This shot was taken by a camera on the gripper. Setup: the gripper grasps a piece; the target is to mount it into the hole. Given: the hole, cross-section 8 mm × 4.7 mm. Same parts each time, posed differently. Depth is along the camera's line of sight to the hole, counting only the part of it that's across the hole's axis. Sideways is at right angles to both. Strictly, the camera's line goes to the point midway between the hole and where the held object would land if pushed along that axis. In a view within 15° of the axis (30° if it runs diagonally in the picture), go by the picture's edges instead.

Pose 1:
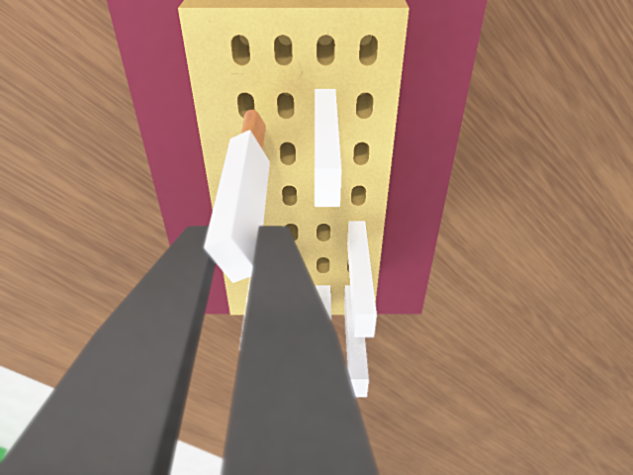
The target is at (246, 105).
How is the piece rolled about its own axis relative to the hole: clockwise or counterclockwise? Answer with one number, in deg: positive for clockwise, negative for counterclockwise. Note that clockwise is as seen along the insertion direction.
-25.4
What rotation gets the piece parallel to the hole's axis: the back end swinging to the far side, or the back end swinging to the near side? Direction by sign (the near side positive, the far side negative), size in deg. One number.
-0.7
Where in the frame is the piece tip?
(255, 121)
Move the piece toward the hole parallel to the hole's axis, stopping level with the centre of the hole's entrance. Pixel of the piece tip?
(257, 111)
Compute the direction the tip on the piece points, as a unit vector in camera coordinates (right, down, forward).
[-0.02, -0.64, 0.77]

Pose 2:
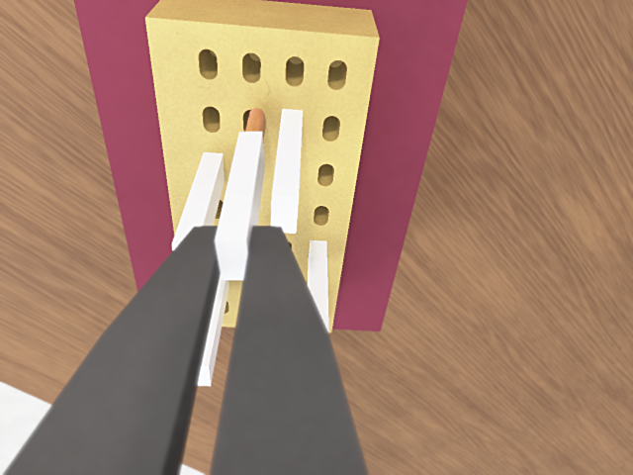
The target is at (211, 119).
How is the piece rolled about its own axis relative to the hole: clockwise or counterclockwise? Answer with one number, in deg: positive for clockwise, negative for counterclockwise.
-4.8
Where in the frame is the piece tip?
(257, 120)
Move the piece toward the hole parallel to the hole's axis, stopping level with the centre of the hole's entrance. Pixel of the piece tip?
(258, 117)
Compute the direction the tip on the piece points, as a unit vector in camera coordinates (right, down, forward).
[-0.01, -0.65, 0.76]

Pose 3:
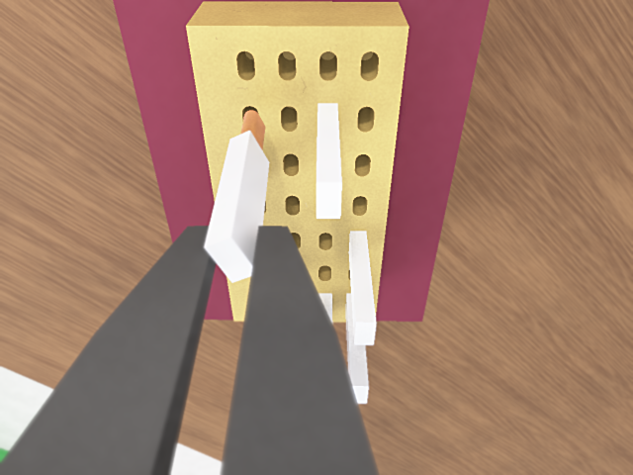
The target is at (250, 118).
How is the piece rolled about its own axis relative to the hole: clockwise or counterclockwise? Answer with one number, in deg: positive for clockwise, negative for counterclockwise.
-24.5
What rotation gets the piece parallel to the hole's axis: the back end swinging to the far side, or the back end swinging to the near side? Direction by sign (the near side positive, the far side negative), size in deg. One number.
-0.5
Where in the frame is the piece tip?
(255, 121)
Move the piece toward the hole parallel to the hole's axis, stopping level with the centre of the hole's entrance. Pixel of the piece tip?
(257, 110)
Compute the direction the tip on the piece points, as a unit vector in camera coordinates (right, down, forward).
[-0.02, -0.64, 0.77]
